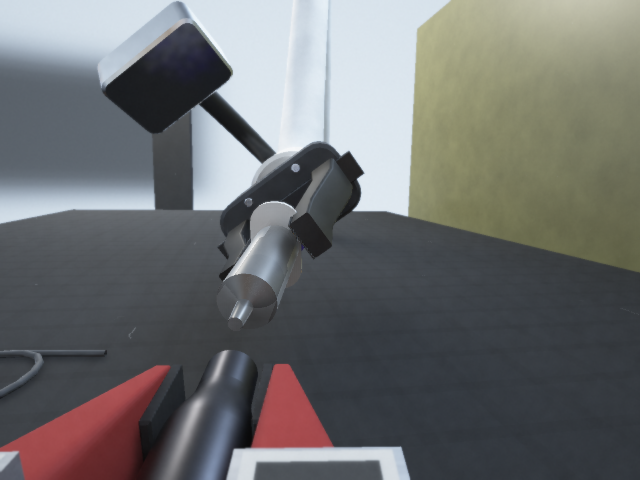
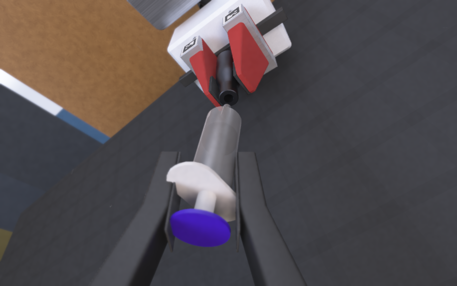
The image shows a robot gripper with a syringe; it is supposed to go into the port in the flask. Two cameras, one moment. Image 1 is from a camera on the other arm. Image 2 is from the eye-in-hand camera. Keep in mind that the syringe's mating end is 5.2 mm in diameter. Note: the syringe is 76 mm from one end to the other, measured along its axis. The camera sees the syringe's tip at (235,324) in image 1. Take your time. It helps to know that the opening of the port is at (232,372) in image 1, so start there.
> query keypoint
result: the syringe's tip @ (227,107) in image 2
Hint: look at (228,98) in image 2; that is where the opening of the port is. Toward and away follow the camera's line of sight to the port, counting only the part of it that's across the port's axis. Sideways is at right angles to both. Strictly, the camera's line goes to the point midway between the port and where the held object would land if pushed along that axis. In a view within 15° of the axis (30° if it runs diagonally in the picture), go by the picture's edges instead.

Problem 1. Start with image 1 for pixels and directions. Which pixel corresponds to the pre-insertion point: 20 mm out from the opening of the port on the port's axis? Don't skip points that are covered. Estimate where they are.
(245,332)
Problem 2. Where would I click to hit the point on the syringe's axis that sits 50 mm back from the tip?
(271,255)
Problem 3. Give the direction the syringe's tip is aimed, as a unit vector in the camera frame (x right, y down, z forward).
[-0.08, 0.33, -0.94]
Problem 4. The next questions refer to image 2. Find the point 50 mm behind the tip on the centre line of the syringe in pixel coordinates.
(211,174)
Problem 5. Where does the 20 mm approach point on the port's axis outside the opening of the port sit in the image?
(228,118)
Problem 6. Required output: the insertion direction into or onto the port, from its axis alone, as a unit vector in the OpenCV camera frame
[0.00, -0.67, 0.74]
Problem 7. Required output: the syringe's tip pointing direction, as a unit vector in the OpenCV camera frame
[0.12, -0.66, 0.74]
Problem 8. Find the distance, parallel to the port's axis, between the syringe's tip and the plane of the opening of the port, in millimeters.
16.0 mm
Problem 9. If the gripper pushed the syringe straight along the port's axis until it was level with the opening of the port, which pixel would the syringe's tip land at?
(227,91)
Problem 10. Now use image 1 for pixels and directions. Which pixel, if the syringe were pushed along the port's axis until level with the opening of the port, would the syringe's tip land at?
(222,355)
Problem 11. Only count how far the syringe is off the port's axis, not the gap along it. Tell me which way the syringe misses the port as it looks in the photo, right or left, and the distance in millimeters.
Left, 3.4 millimeters
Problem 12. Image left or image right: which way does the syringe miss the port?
Image left
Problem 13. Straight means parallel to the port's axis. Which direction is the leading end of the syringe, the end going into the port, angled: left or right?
left
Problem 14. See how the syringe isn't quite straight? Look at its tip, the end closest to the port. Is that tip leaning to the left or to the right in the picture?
Left
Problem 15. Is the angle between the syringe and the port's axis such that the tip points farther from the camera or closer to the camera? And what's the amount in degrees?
Farther, 6 degrees
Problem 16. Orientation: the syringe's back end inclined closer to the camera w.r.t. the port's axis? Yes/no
Yes
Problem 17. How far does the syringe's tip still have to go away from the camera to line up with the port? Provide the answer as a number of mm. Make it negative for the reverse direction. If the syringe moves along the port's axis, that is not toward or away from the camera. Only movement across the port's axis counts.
3.5
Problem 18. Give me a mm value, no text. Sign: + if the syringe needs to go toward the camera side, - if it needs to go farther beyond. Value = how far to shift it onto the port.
-3.5
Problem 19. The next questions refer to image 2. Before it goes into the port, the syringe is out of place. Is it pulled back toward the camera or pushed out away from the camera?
Pulled back
